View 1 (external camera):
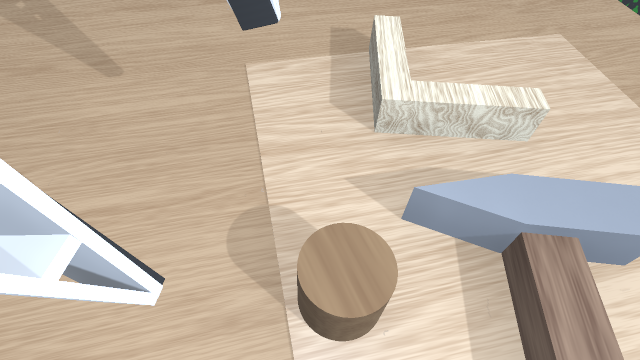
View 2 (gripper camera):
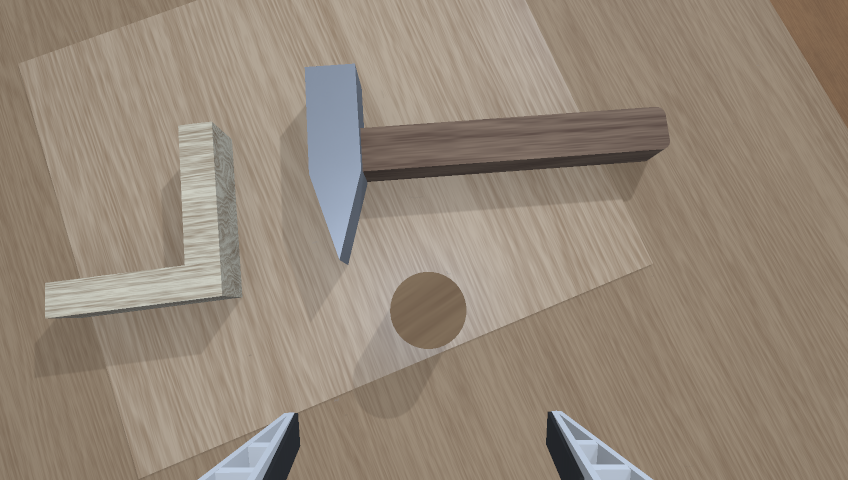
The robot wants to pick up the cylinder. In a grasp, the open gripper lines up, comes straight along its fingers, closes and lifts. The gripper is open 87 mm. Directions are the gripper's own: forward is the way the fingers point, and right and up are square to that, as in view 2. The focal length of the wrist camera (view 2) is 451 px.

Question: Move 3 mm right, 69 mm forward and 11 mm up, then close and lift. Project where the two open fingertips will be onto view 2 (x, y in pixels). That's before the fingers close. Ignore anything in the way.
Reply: (340, 326) and (515, 324)

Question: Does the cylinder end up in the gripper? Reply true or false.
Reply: false

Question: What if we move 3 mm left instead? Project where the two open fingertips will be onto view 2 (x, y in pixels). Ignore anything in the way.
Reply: (290, 429) and (537, 427)
